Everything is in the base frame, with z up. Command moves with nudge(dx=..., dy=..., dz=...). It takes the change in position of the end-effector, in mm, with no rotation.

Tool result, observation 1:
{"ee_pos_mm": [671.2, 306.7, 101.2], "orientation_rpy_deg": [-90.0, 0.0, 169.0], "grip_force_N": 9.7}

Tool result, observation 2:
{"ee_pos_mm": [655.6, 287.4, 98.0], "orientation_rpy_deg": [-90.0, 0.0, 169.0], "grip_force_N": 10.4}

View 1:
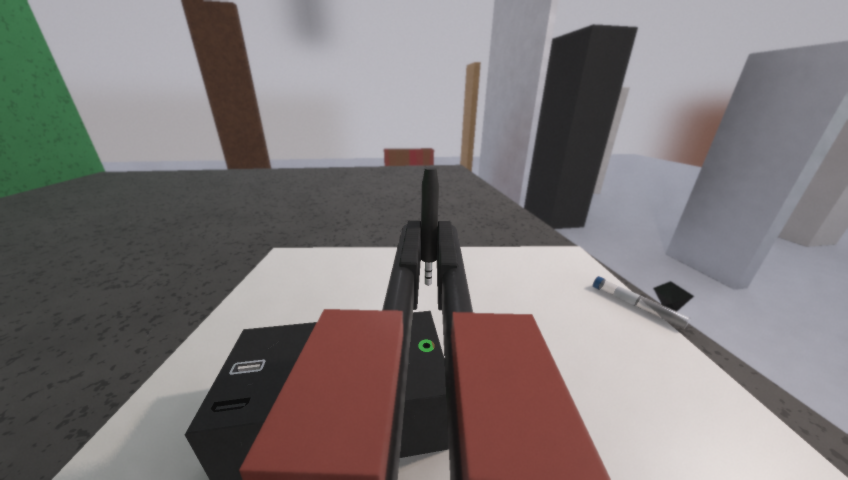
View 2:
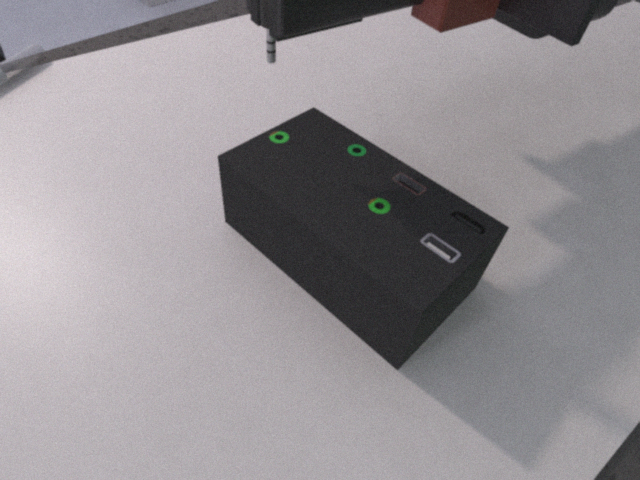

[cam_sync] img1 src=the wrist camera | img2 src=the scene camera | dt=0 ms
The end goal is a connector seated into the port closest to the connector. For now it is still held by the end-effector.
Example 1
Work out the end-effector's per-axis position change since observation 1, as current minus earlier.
[-15.6, -19.3, -3.2]

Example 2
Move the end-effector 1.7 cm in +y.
nudge(dx=0.0, dy=17.0, dz=0.0)
